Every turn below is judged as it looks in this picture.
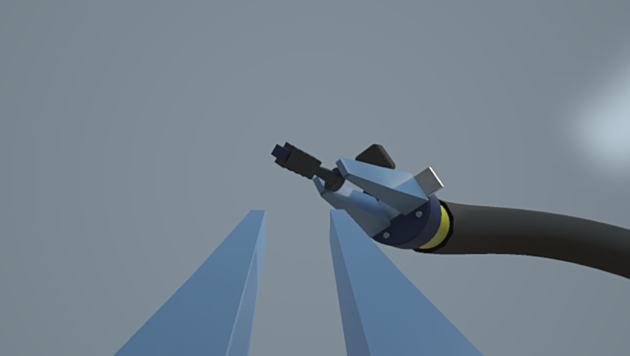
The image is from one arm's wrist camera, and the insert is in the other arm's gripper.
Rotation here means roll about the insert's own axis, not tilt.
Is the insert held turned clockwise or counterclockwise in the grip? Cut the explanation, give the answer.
counterclockwise
